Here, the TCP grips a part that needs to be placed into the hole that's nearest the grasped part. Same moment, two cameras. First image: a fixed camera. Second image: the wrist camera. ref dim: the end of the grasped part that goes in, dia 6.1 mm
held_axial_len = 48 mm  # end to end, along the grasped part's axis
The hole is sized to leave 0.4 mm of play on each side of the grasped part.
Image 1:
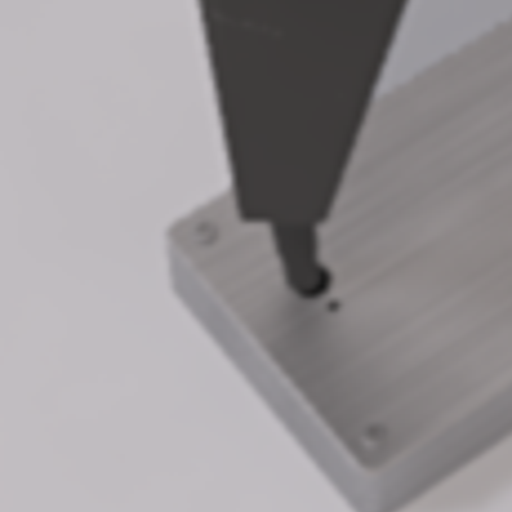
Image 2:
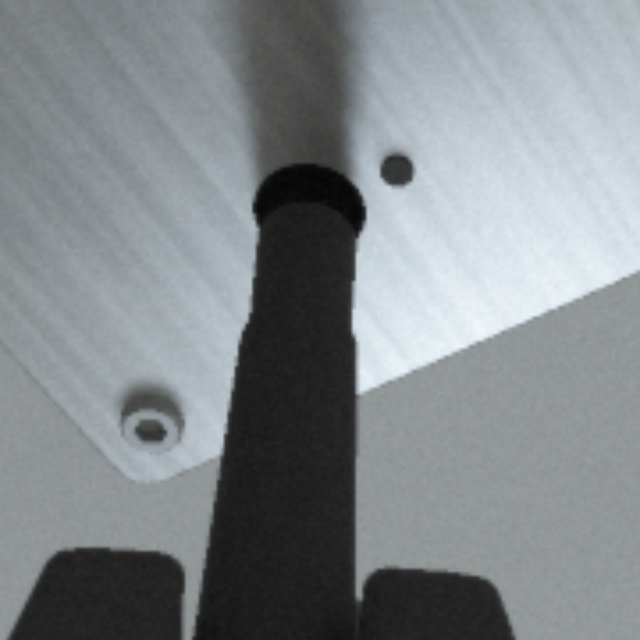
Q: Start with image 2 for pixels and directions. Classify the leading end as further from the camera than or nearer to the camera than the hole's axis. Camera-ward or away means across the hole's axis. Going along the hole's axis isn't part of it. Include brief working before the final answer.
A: Image 2: leading end at (307, 239), hole at (309, 211)
Image 1: leading end at (303, 277), hole at (311, 280)
Let g be the gap along the axis, d the offset away from image 2's camera, and s the offset to the right in image 2
s ≈ 0.1 mm
In image 2 it looks 1.6 mm out along the axis: 0.59 g + 0.81 d = 1.6
In image 1 it looks -1.3 mm across the axis (right is positive): -0.99 d - 0.13 s = -1.3
Solving: g = 0.9 mm, d = 1.3 mm
=> Further
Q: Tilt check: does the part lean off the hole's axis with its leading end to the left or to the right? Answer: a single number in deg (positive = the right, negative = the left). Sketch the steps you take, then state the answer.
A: Leading end at (307, 239)
30 mm back along its center line: (276, 614)
If it were straight, that would be at (262, 589)
The difference has a component of 16.9 px to the right
At about 18.96 px/mm, that's 16.9 / 18.96 = 0.9 mm
Its back end leans asin(0.9 / 30) = 2° that way, so its leading end points to the left
=> -2
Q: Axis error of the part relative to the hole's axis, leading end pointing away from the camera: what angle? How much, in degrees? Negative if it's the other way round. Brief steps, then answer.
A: Leading end at (307, 239)
30 mm back along its center line: (276, 614)
If it were straight, that would be at (262, 589)
The difference has a component of 23.6 px further from the camera
At about 13.19 px/mm, that's 23.6 / 13.19 = 1.8 mm
Its back end leans asin(1.8 / 30) = 3° that way, so its leading end points nearer to the camera
=> -3
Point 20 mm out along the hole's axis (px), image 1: (307, 210)
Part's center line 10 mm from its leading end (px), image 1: (296, 244)
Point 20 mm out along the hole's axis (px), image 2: (281, 431)
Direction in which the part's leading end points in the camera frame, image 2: [0.03, -0.81, 0.59]
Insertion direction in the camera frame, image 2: [0.06, -0.77, 0.64]
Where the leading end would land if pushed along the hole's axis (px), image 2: (308, 229)
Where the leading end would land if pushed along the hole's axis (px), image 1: (303, 280)
